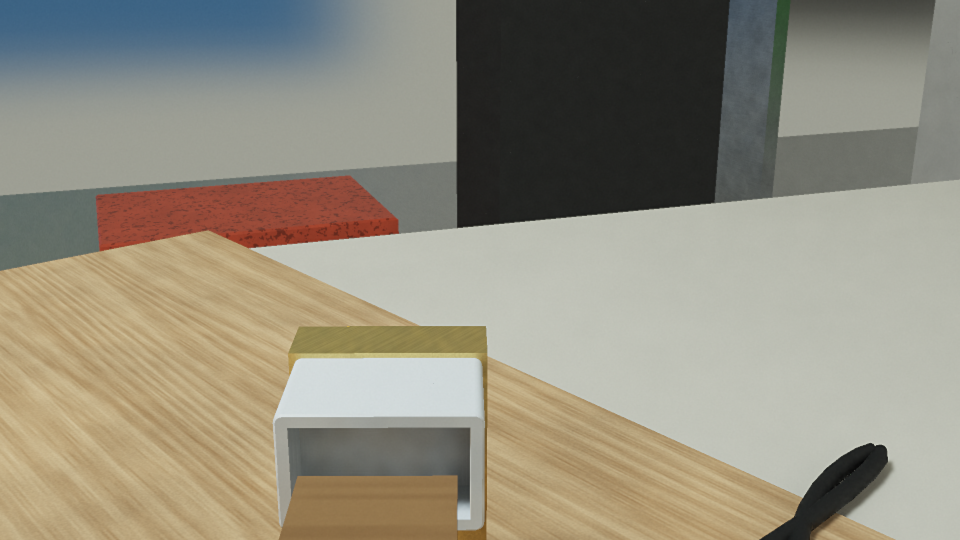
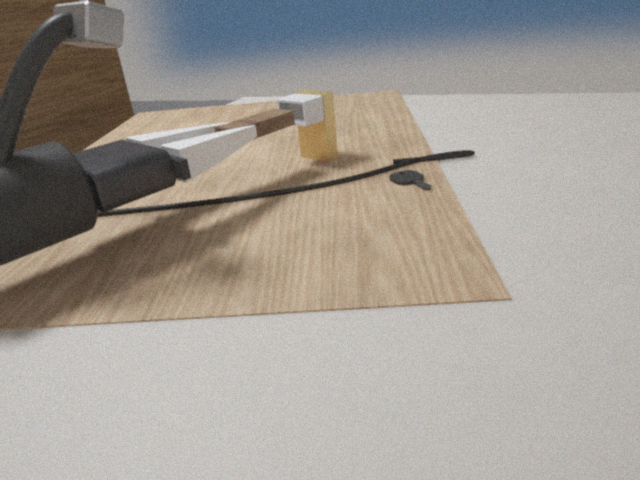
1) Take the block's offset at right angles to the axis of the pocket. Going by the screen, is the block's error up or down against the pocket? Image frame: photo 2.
The error is down on the screen.
